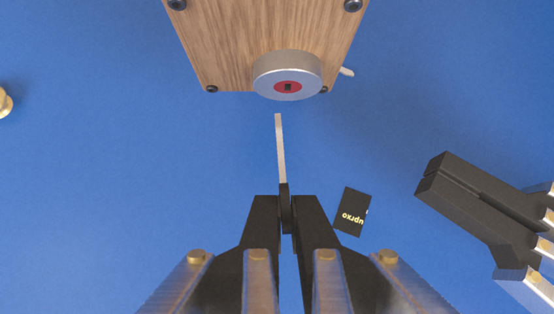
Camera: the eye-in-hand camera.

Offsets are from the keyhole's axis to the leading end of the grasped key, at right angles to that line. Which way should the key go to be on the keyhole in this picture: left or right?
right
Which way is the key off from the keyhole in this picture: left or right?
left
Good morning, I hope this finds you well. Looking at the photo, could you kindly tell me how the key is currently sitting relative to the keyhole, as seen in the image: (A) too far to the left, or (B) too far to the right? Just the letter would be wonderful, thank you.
A
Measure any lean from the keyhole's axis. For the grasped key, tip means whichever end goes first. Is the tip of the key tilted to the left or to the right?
The tip is tilted to the left.
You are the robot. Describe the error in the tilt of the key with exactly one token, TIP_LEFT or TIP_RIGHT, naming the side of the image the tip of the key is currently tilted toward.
TIP_LEFT
